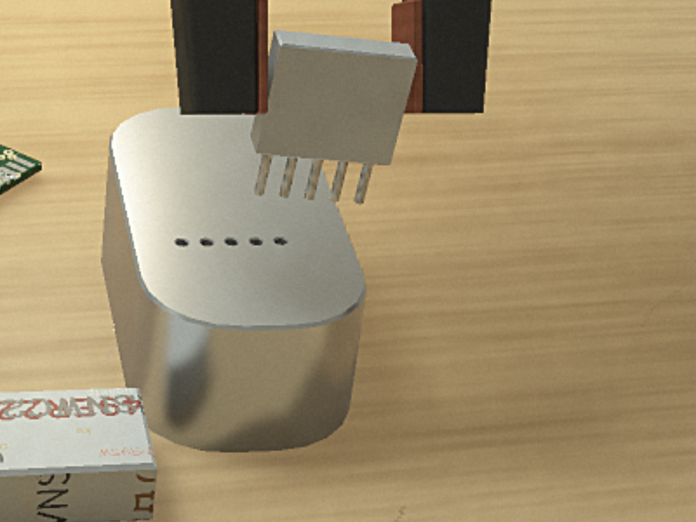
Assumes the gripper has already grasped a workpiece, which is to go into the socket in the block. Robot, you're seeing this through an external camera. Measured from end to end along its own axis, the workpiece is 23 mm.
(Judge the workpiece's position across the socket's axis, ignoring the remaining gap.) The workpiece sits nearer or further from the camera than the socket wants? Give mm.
Nearer, 5.5 mm.
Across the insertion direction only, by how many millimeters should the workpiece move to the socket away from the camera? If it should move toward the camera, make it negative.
+5.5 mm
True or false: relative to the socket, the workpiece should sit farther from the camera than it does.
True
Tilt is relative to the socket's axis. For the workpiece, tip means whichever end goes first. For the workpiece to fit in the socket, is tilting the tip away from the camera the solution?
Yes
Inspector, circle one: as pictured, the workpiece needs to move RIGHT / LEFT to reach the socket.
Left
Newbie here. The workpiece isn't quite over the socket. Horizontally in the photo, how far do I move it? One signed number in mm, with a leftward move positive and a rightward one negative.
+9.8 mm
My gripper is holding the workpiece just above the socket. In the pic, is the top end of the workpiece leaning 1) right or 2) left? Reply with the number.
1
